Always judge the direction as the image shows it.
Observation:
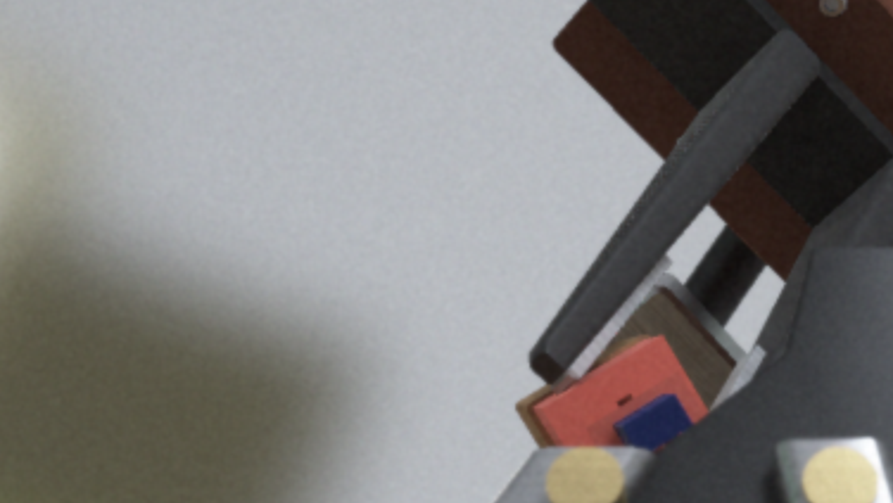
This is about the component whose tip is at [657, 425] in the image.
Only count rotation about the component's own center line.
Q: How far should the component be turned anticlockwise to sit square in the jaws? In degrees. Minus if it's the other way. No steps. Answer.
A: 15
